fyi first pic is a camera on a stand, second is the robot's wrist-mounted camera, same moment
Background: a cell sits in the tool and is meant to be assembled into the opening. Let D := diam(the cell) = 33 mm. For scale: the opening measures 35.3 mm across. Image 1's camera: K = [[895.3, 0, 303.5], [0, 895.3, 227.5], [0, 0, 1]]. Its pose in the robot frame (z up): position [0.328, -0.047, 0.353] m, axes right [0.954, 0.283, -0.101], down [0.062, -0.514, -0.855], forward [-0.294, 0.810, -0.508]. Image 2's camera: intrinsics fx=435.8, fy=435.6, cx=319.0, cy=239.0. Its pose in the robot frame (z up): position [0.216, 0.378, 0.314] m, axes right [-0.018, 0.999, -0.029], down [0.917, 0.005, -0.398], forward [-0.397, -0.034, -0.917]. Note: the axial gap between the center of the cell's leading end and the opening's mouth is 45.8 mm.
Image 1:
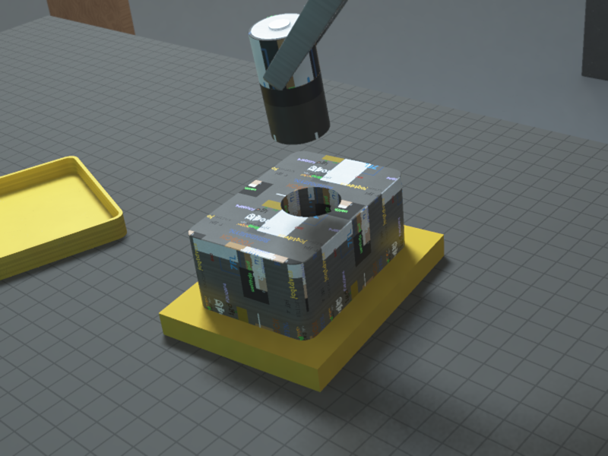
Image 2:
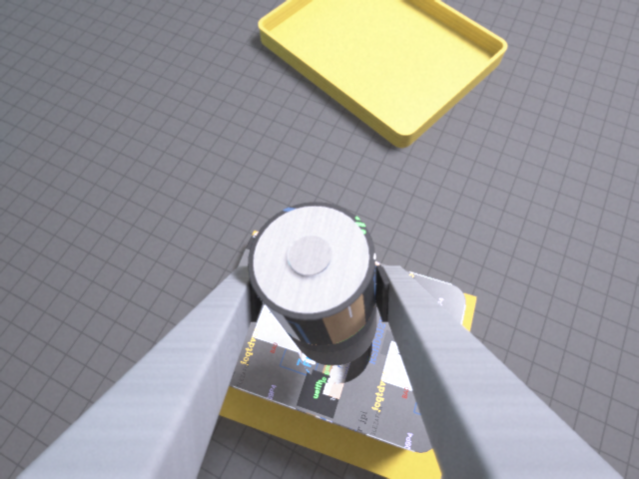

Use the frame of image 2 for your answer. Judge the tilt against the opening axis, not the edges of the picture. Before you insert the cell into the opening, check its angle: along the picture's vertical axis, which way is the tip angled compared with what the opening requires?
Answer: Down
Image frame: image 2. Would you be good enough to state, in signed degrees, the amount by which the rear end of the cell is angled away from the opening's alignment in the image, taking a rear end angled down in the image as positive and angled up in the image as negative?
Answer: -2.9°
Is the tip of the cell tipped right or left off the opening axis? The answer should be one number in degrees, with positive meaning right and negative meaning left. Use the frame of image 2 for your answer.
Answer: 5.5
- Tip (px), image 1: x=300, y=129
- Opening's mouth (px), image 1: x=310, y=201
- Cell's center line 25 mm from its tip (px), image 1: x=292, y=89
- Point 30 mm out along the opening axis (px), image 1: x=305, y=154
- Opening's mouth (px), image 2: x=335, y=345
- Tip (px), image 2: x=333, y=321
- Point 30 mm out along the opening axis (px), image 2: x=335, y=332
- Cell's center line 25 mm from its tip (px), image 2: x=326, y=300
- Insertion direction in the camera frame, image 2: [0.03, 0.40, 0.92]
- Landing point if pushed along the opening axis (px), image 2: x=333, y=343
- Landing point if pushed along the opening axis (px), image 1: x=308, y=202
